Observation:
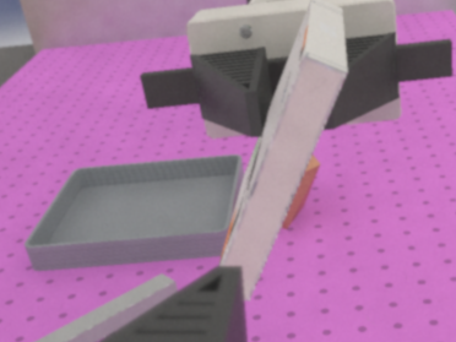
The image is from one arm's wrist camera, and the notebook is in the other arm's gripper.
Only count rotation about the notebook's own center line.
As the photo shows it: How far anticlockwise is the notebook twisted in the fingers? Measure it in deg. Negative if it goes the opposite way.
-28.6
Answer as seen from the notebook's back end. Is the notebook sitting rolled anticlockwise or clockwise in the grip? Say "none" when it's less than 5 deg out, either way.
anticlockwise
